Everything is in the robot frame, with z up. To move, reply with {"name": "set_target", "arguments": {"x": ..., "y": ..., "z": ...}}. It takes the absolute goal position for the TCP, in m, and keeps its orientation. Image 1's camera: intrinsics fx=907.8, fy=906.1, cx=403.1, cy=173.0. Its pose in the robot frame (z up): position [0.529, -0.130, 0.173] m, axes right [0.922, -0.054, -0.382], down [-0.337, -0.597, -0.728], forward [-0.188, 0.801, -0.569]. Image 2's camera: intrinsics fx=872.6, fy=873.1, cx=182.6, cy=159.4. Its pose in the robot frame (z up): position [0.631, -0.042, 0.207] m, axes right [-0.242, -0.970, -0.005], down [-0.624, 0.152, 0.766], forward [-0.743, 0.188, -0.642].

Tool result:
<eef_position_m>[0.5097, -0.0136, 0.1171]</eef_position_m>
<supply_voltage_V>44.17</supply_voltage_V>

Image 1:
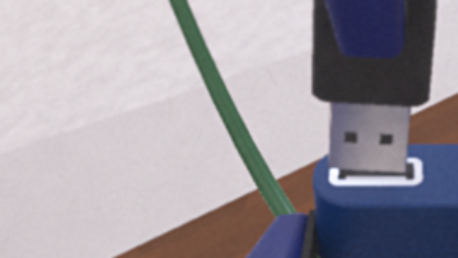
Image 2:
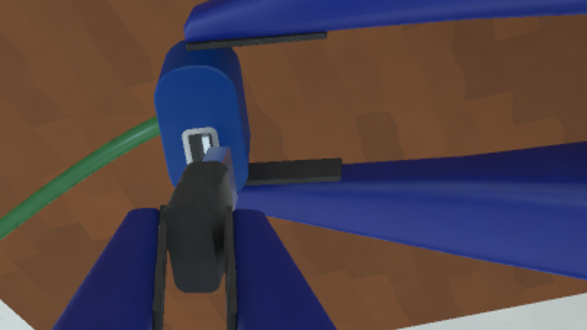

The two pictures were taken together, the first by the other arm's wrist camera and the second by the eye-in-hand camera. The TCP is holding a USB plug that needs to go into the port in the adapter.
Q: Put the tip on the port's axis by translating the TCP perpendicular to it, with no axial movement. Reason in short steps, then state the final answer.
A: Now at [0.5097, -0.0136, 0.1171]
Move by [0.0013, 0.0040, -0.0005]
x: 0.5097 + 0.0013 = 0.5110
y: -0.0136 + 0.0040 = -0.0096
z: 0.1171 - 0.0005 = 0.1166
Final answer: {"name": "set_target", "arguments": {"x": 0.5110, "y": -0.0096, "z": 0.1166}}
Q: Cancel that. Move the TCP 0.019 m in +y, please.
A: {"name": "set_target", "arguments": {"x": 0.5097, "y": 0.0054, "z": 0.1171}}
